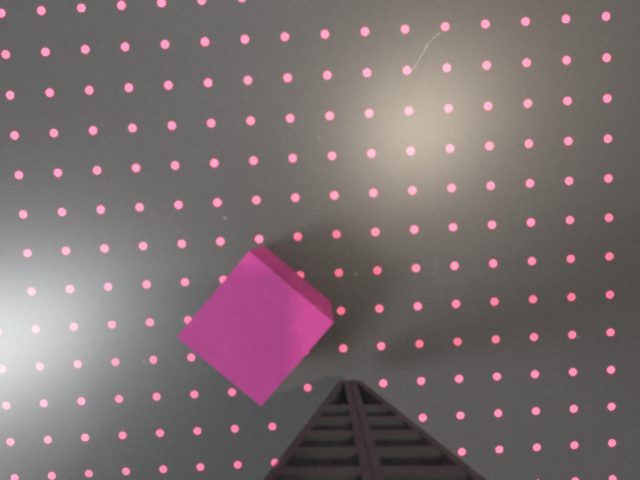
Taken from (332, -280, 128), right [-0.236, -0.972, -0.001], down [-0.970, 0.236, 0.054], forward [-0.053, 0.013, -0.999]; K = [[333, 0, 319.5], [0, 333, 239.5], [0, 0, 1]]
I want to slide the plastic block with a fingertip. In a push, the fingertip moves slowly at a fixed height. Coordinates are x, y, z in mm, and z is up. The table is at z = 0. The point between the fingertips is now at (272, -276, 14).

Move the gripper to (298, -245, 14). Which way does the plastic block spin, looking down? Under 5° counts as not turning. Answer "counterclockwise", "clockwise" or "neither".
clockwise

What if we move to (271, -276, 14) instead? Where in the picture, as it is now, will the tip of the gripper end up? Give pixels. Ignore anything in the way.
(350, 393)

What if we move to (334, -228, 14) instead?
(172, 253)

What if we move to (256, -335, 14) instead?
(523, 395)

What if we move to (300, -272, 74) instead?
(317, 417)

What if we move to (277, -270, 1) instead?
(328, 365)
